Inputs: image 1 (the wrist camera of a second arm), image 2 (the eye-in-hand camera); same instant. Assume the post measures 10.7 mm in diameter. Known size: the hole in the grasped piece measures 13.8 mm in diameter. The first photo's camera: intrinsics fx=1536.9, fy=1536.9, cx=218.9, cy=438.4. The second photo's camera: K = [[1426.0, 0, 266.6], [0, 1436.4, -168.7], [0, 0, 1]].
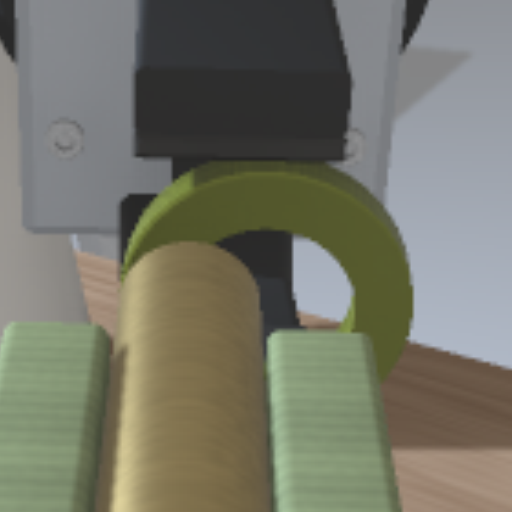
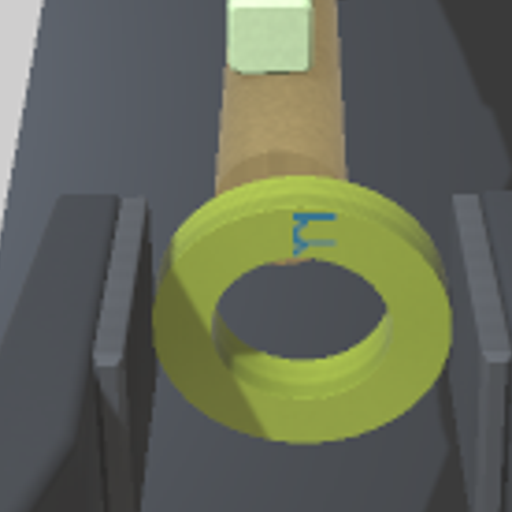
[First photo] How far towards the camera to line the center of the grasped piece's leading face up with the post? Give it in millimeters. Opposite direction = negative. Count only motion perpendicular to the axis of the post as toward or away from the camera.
2
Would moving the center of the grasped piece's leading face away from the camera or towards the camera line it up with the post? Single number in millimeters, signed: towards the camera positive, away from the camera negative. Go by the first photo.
2
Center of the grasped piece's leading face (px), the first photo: (265, 310)
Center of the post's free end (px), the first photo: (189, 306)
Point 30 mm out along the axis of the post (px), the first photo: (194, 155)
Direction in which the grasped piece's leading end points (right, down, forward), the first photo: [-0.04, 0.54, -0.84]
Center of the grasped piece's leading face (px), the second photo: (301, 292)
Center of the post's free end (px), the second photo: (280, 208)
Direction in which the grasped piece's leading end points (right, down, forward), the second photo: [0.02, -0.40, 0.92]
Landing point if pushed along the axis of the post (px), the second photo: (301, 270)
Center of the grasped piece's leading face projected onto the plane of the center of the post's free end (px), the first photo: (266, 327)
